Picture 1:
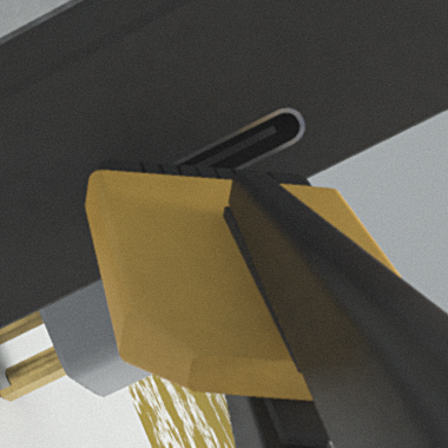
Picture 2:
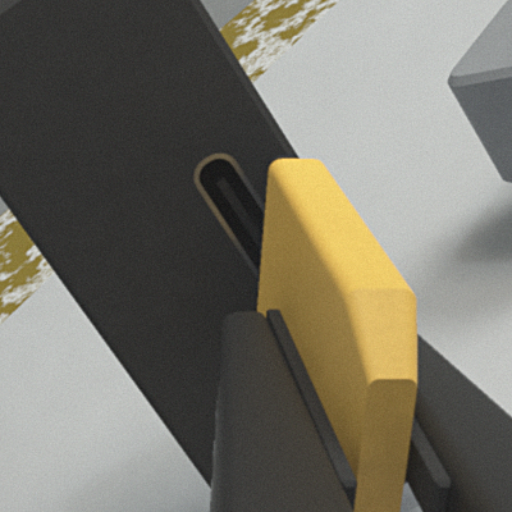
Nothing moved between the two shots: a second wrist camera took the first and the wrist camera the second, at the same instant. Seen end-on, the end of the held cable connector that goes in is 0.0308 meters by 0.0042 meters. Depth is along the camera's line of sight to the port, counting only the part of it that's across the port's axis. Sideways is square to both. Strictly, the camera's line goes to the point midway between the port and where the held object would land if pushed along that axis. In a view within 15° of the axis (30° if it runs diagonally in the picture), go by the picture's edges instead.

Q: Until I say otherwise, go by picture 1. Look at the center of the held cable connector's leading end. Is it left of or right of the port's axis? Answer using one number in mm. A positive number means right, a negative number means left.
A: -0.3
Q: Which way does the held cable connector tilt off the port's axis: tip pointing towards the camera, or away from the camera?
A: away
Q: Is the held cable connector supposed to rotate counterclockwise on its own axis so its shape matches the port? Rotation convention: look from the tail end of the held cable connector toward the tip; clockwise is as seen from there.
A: yes
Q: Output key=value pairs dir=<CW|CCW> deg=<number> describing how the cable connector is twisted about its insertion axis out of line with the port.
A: dir=CW deg=34
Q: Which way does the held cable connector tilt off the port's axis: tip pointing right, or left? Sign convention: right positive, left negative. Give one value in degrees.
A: 1
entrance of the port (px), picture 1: [199, 169]
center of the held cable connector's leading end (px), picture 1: [202, 179]
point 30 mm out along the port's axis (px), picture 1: [260, 283]
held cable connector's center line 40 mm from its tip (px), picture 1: [275, 333]
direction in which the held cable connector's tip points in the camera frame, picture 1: [0.00, -0.35, 0.94]
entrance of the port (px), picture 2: [268, 253]
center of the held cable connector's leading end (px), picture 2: [274, 262]
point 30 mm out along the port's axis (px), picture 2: [334, 353]
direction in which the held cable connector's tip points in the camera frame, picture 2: [0.00, -0.35, 0.94]
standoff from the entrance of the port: 2.7 mm
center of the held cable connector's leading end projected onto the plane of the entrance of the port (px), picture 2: [269, 255]
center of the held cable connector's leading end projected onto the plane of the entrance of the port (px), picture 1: [197, 170]
